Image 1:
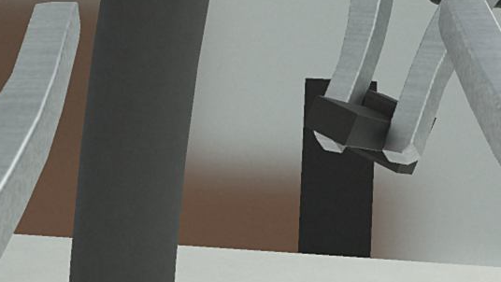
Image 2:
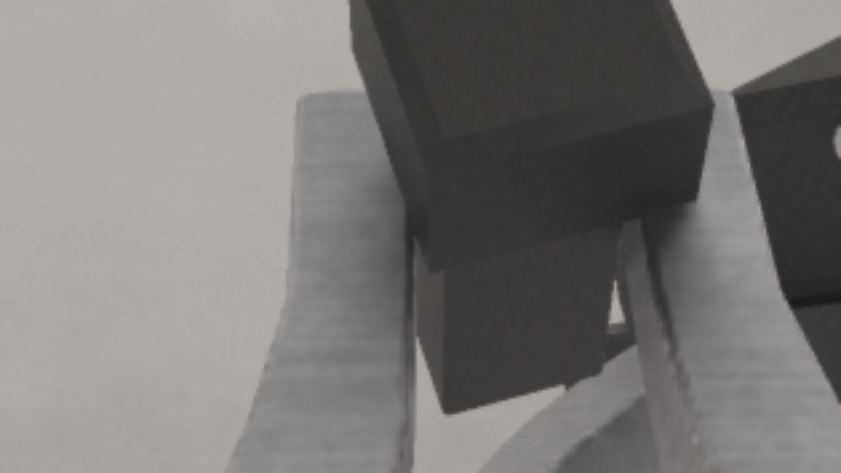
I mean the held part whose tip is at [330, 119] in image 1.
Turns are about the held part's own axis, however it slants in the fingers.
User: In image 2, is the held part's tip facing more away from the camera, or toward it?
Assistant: Away
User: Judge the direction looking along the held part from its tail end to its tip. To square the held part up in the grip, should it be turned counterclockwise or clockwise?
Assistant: Clockwise
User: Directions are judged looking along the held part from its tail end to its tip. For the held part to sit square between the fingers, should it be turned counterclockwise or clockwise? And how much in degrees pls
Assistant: Clockwise, 16°
